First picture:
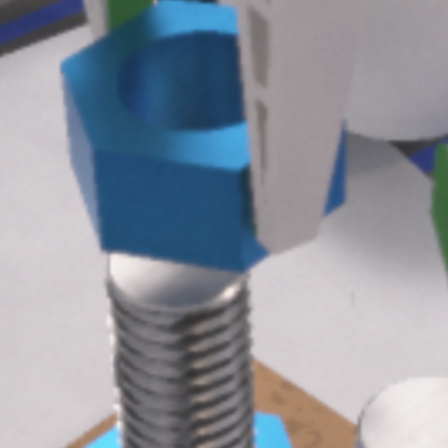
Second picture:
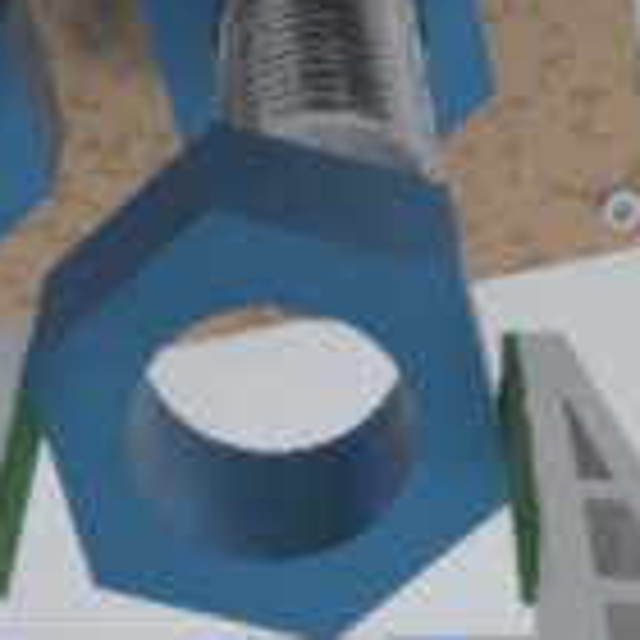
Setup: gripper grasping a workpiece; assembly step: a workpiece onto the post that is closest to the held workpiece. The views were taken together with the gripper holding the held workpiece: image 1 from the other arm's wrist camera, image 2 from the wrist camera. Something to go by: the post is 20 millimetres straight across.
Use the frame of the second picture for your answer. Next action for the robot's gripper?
Move the workpiece 4.7 mm to the right and 2.3 mm toward the viewer. Then guide it straight on.
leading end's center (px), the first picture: [206, 184]
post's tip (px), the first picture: [177, 261]
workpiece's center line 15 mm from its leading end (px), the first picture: [200, 92]
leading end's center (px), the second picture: [273, 333]
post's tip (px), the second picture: [328, 222]
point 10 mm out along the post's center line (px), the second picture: [331, 274]
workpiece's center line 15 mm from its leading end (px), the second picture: [272, 424]
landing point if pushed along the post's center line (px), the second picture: [273, 249]
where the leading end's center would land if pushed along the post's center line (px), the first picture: [210, 274]
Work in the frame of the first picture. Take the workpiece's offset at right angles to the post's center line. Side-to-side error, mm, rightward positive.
4.4 mm
